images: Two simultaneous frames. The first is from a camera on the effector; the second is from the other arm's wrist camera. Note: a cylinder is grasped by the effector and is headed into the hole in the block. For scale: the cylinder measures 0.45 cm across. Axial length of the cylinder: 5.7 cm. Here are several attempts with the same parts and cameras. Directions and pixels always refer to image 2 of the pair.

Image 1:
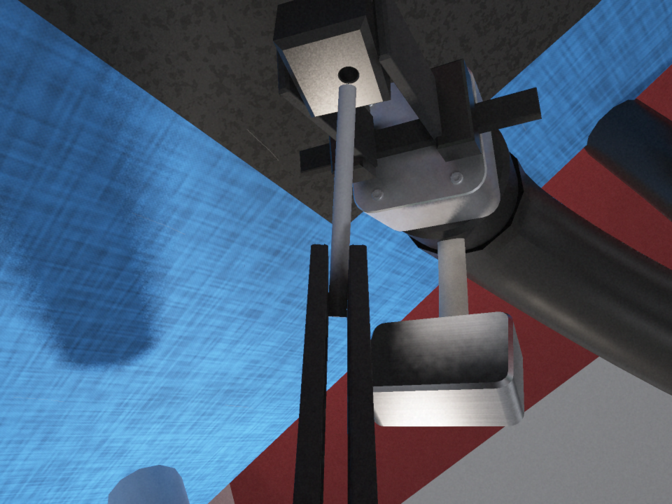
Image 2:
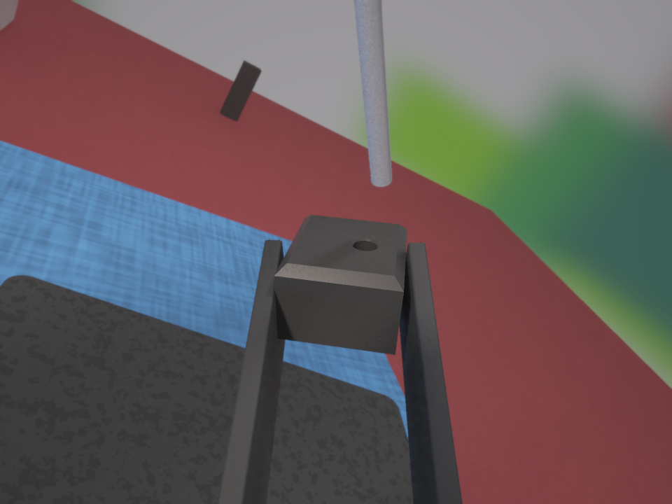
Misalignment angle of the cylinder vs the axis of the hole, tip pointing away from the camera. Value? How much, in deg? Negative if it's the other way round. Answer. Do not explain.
19

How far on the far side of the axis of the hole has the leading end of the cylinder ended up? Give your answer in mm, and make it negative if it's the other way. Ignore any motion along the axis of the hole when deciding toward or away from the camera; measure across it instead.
6.3

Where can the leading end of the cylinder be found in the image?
[381, 180]

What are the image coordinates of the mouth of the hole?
[365, 244]

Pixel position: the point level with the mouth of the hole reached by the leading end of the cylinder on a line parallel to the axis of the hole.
[376, 233]

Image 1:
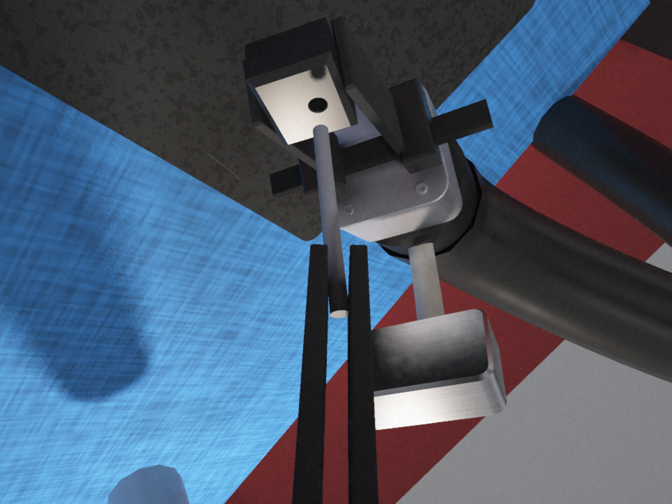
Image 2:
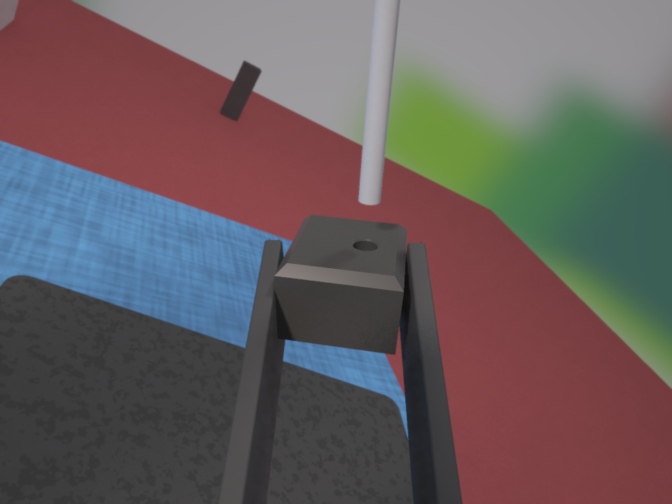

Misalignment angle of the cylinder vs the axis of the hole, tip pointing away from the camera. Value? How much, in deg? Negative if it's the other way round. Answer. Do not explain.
0

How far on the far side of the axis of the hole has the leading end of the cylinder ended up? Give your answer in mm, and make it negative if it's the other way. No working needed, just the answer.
0.0

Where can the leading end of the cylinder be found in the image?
[369, 200]

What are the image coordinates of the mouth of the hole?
[365, 244]

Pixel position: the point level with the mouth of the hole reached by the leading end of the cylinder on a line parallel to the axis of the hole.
[365, 244]

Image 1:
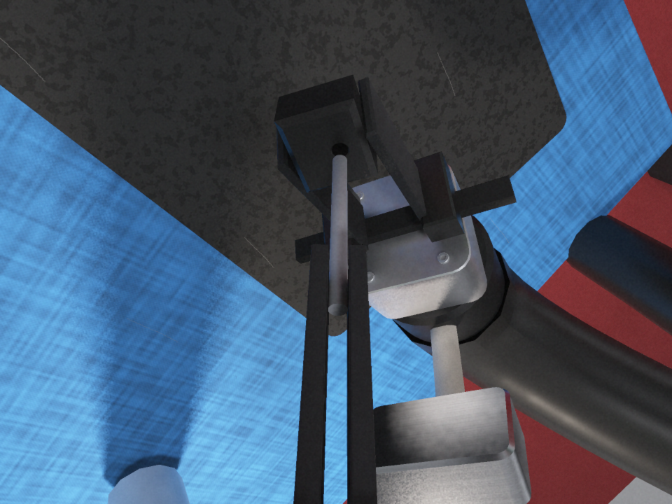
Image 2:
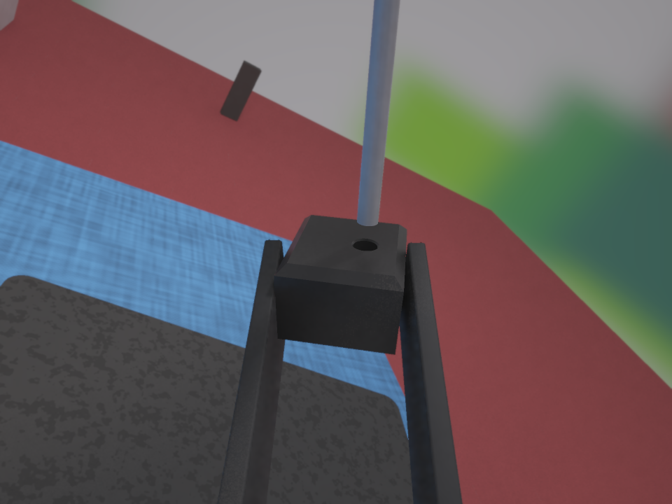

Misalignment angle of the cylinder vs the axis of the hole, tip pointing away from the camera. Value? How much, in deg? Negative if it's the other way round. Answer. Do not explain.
0

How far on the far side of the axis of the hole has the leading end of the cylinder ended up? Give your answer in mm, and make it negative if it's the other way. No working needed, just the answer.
0.0

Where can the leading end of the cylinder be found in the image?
[367, 221]

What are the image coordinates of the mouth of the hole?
[365, 244]

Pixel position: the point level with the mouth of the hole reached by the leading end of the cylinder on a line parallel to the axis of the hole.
[365, 244]

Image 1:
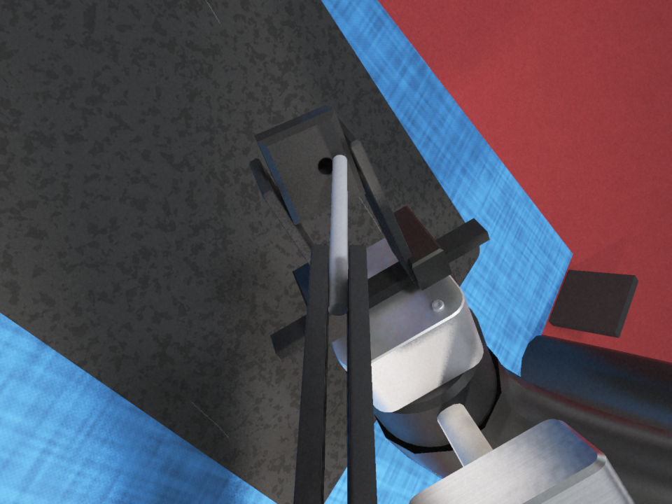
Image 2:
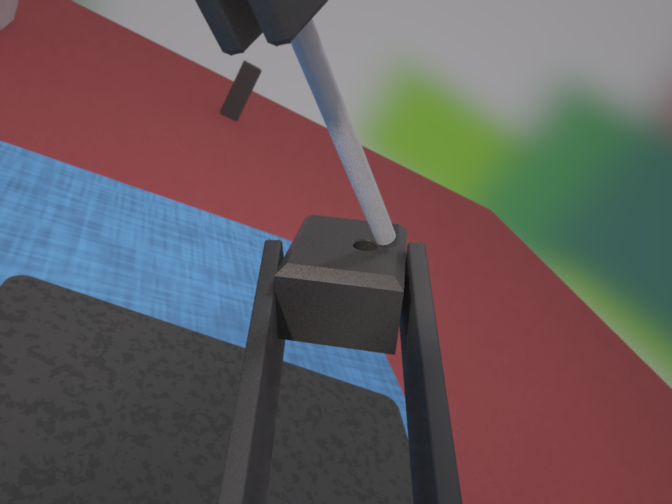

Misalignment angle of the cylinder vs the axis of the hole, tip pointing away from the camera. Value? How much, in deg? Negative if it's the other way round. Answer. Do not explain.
19

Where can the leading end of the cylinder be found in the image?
[385, 237]

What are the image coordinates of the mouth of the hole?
[365, 244]

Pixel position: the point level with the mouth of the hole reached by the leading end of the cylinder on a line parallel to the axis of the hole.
[384, 246]

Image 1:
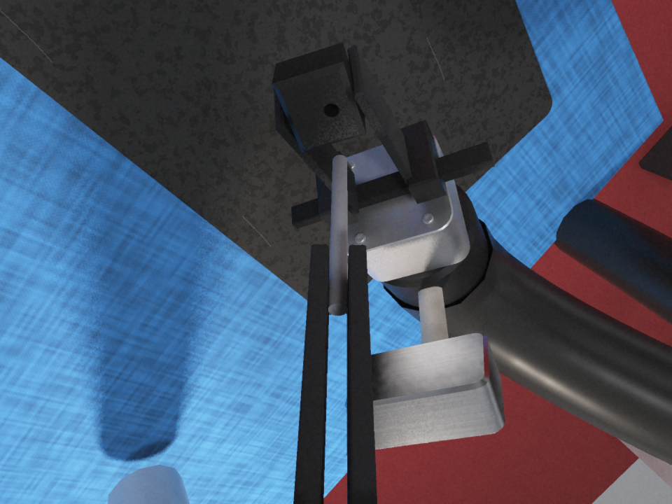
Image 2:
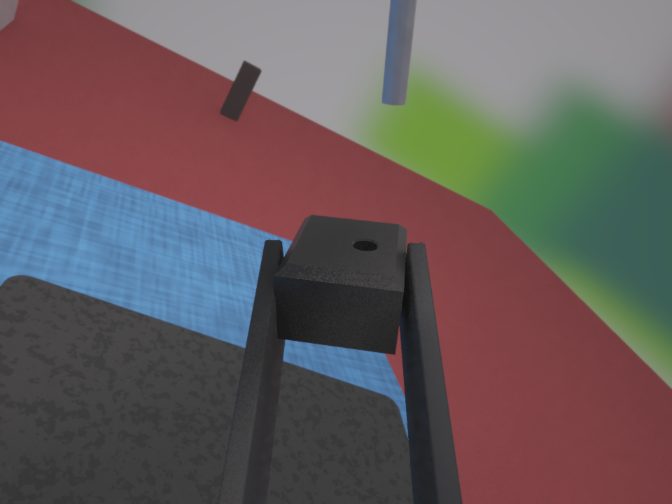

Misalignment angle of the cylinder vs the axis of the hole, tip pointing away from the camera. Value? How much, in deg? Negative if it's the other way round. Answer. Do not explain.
-1

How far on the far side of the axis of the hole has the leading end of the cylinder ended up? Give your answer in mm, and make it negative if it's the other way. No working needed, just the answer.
-0.7

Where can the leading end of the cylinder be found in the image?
[393, 103]

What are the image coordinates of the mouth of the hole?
[365, 244]

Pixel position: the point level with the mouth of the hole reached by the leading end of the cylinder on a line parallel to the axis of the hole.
[378, 247]

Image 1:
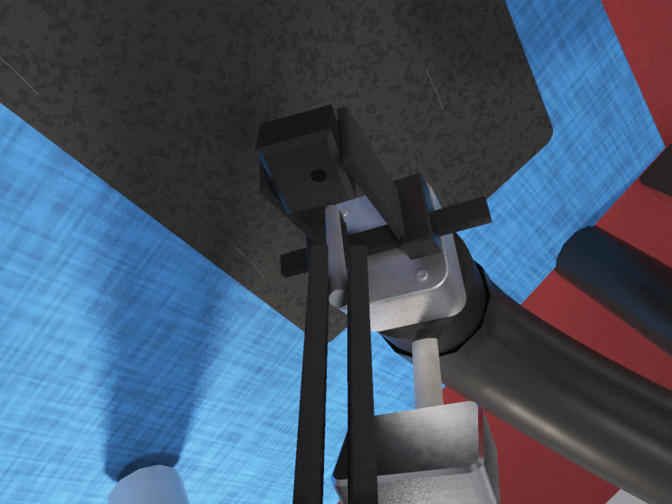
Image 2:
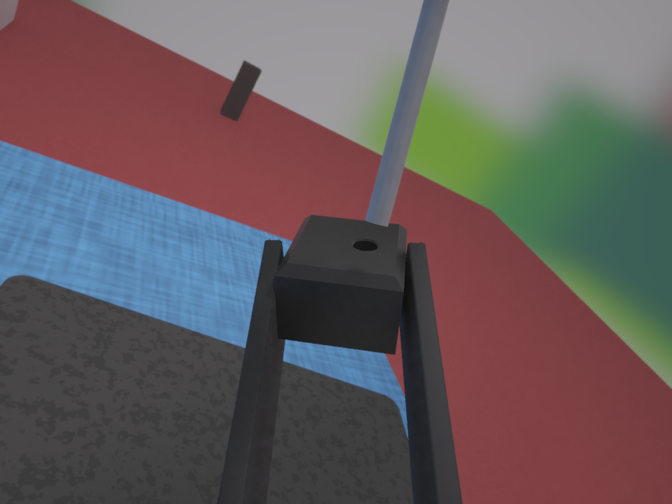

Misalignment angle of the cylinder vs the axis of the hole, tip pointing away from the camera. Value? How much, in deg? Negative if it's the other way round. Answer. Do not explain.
-19

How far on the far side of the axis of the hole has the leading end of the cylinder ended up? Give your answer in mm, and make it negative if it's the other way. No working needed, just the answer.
-8.3

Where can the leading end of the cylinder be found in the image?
[376, 223]

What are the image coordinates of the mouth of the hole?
[365, 244]

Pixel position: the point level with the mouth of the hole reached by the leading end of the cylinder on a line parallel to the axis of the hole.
[372, 263]
